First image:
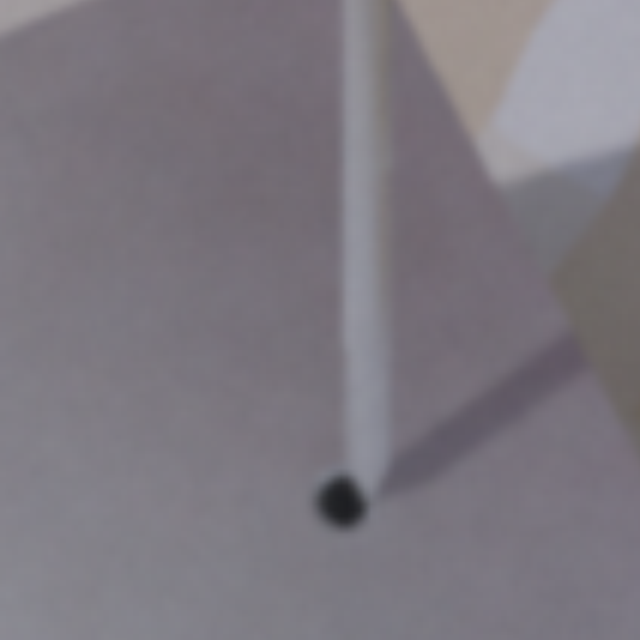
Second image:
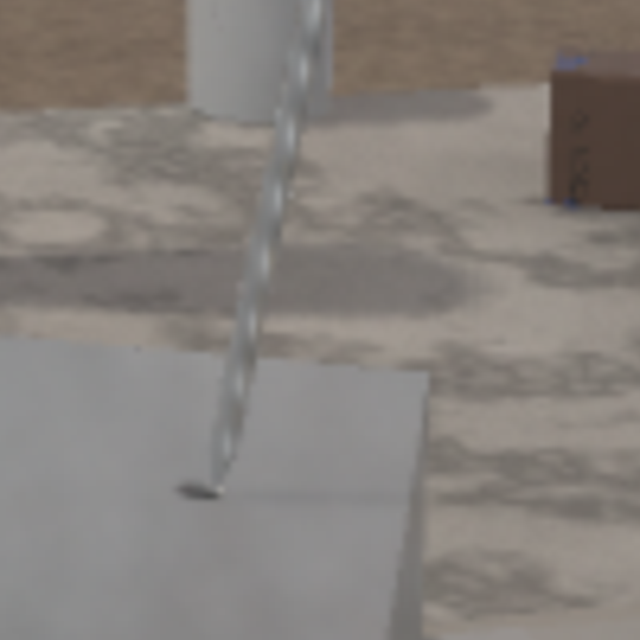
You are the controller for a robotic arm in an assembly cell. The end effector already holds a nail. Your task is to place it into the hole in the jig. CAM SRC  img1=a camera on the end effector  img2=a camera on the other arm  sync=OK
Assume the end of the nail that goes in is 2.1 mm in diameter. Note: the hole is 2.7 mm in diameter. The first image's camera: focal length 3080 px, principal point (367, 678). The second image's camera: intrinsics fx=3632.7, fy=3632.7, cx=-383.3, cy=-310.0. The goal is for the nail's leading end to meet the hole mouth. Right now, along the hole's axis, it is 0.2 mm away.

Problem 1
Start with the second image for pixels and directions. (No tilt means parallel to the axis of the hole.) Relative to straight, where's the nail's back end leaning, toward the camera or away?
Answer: It's leaning away from the camera.
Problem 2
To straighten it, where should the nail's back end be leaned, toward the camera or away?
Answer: It should be leaned toward the camera.
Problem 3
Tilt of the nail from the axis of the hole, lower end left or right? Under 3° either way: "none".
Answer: Left
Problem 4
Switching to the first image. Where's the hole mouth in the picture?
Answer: (344, 497)
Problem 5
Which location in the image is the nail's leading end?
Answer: (367, 499)
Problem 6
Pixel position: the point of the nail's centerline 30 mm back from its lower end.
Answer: (367, 39)
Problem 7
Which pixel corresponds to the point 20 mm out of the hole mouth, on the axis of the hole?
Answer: (351, 352)
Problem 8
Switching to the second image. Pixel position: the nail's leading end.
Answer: (214, 492)
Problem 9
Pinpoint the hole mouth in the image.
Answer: (201, 490)
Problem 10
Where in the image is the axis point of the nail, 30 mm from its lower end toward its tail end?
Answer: (298, 78)
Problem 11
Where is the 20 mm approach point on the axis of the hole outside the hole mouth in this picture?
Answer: (208, 218)
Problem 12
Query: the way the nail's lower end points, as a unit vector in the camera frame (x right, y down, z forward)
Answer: [-0.23, 0.96, -0.16]
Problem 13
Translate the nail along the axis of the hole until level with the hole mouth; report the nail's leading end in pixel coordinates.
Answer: (214, 495)
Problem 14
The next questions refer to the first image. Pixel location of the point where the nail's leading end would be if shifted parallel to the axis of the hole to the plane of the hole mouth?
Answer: (367, 501)
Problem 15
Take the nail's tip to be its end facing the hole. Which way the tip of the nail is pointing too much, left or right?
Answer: It points too much to the right.
